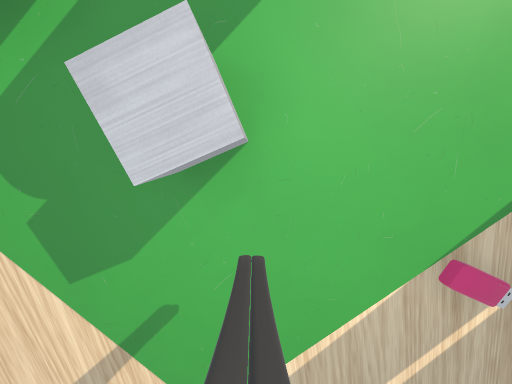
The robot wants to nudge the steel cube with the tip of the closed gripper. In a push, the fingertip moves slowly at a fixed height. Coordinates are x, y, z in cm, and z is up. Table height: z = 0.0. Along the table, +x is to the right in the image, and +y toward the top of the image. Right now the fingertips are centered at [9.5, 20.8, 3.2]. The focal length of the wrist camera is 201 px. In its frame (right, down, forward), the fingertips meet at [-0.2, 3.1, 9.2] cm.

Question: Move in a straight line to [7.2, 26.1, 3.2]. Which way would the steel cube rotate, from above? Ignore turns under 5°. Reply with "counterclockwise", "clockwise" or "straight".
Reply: straight

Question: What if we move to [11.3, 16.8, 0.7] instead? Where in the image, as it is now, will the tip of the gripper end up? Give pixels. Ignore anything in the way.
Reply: [281, 296]

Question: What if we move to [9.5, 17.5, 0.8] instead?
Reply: [252, 286]

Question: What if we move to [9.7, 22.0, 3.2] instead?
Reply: [255, 236]
